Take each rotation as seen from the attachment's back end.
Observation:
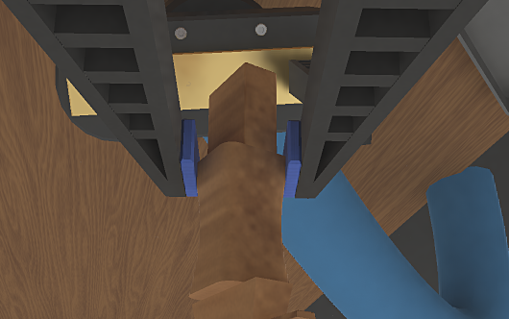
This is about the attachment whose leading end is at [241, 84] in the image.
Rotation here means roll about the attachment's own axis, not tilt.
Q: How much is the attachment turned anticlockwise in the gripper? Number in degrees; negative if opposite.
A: -31
